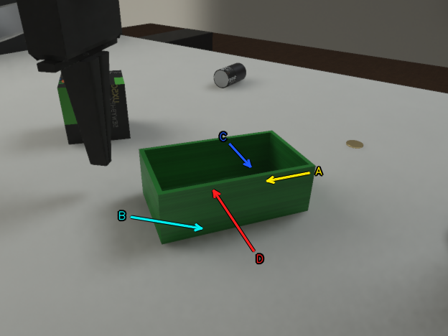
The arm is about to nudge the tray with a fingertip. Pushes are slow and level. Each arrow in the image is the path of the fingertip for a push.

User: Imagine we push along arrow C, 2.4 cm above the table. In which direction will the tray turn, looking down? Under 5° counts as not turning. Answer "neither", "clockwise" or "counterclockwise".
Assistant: clockwise
